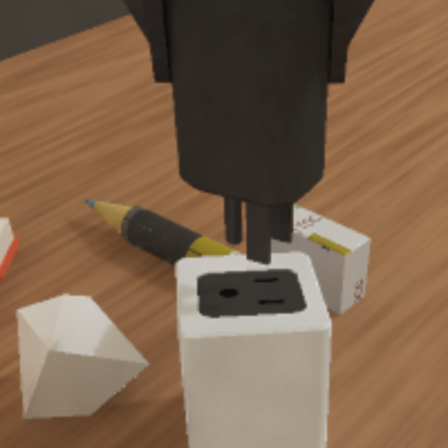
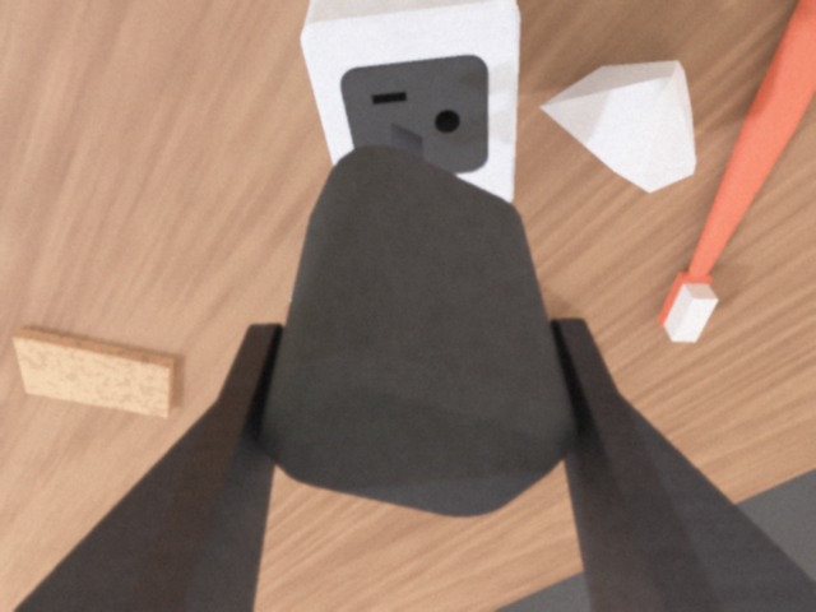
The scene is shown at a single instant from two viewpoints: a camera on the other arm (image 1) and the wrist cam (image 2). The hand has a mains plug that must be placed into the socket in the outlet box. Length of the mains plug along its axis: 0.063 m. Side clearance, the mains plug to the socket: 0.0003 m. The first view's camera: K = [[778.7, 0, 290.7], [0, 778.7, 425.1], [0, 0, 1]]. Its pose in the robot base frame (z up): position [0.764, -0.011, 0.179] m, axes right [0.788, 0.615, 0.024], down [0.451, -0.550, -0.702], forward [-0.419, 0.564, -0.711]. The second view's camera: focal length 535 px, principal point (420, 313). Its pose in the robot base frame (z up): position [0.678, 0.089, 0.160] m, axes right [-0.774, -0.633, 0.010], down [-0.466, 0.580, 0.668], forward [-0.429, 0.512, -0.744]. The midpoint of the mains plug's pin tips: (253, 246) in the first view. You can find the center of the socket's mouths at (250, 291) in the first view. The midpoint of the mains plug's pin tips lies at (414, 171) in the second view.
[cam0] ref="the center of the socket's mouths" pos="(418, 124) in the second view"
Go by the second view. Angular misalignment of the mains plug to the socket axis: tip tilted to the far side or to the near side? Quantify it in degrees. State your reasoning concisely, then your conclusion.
If it were straight, the mains plug would be seen about 35° from end-on
It's seen about 30° from end-on
Its tail end leans 35 - 30 = 5° to the near side, so its tip points to the far side
=> 5 deg to the far side
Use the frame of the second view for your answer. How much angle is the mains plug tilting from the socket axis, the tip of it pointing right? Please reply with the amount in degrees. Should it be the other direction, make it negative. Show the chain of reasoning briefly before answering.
Tip at (414, 171)
50 mm back along its center line: (418, 373)
If it were straight, that would be at (421, 392)
The difference has a component of 2.1 px left
At about 7.63 px/mm, that's 2.1 / 7.63 = 0.3 mm
Its tail end leans asin(0.3 / 50) = 0° that way
=> 0
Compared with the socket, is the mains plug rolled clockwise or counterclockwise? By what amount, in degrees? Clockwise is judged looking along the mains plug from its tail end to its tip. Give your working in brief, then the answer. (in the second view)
Across its tip, its midline runs from (376, 153) to (450, 188)
Matched to the socket, that would run from (372, 175) to (456, 167)
So it's rolled about 34° clockwise
=> 34 deg clockwise
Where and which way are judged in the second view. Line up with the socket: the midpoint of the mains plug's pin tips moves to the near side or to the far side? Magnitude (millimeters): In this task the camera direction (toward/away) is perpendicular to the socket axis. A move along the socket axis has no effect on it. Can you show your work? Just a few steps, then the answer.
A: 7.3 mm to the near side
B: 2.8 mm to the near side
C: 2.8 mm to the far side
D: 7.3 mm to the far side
The second view: tip at (414, 171), socket at (418, 124)
The first view: tip at (253, 246), socket at (250, 291)
Let g be the gap along the axis, d the offset away from the second view's camera, and s the offset to the right in the second view
s ≈ -1.2 mm
In the second view it looks 8.5 mm out along the axis: 0.51 g + 0.86 d + 0.01 s = 8.5
In the first view it looks 11.9 mm out along the axis: 0.89 g + 0.46 d = 11.9
Solving: g = 11.9 mm, d = 2.8 mm
=> B
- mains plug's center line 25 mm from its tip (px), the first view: (251, 156)
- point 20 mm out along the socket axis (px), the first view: (248, 222)
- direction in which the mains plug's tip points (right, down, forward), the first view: [-0.02, 0.74, 0.67]
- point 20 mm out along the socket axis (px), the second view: (421, 184)
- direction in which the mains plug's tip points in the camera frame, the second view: [-0.02, -0.71, 0.71]
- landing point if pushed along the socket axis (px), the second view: (413, 137)
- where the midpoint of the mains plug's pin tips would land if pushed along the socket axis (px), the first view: (254, 287)
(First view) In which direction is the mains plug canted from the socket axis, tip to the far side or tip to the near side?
far side
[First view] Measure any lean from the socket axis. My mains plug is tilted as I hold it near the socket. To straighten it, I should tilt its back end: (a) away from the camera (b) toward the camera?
a
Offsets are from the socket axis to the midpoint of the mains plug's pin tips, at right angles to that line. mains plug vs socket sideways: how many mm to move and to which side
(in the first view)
1.2 mm, left
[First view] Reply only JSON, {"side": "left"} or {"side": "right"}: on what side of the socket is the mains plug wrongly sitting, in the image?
{"side": "right"}
